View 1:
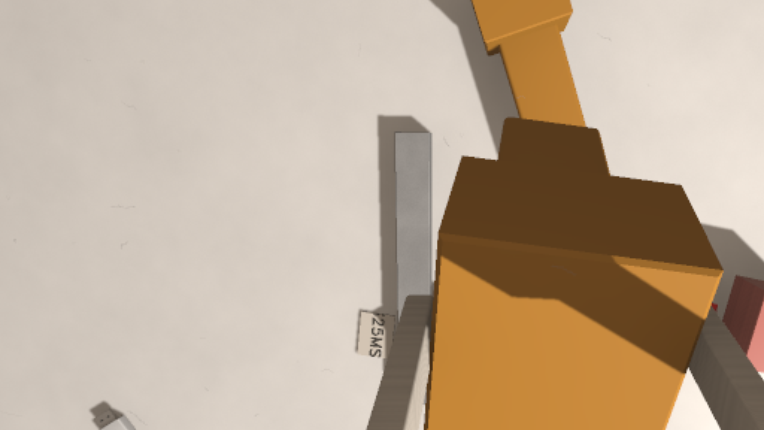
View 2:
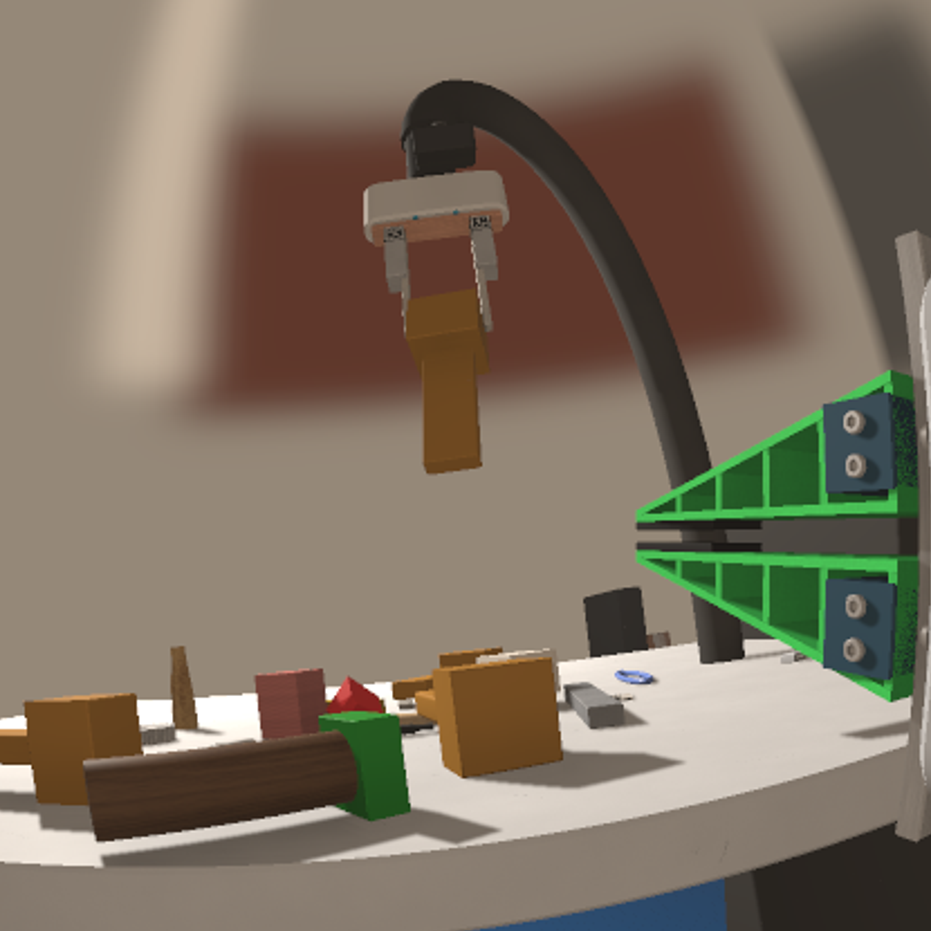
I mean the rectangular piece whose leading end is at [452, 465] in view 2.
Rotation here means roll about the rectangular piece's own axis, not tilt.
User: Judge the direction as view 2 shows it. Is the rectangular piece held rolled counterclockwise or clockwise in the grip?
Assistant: Counterclockwise

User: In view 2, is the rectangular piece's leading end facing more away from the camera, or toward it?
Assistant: Toward
